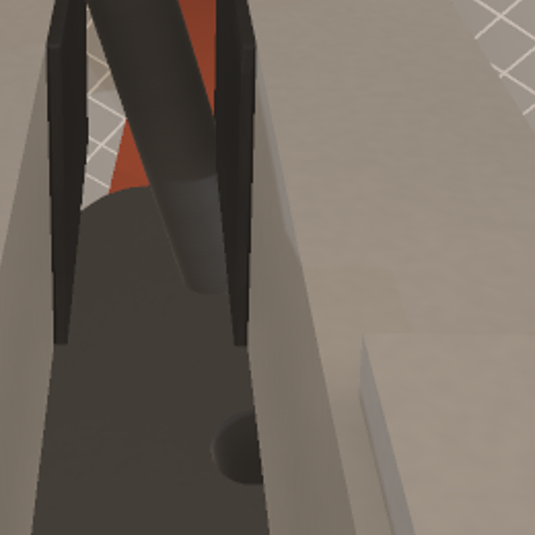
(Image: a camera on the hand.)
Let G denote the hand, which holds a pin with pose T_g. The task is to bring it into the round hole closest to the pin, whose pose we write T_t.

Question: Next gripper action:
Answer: Swing the pin's back end 6.2° right and 7.0° towards the camera, pivoting on its tip. Shift the pin 0.9 mm away from the camera. Then slide it straight in.

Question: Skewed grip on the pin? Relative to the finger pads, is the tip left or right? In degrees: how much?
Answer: 15.5° right

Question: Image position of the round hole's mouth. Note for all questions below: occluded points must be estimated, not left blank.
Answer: [254, 446]

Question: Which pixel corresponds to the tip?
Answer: [221, 275]

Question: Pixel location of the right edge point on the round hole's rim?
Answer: [296, 439]

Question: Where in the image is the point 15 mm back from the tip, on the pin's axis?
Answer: [175, 132]

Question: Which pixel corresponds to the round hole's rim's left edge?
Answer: [211, 453]

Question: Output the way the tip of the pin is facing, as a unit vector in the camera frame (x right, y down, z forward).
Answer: [0.28, 0.84, 0.47]

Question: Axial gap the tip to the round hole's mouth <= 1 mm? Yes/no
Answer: no

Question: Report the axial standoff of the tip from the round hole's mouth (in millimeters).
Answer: 25.0

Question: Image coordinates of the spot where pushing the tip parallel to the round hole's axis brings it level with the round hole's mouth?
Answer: [253, 454]

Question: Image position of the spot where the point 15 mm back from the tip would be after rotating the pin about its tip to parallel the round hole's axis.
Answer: [198, 142]
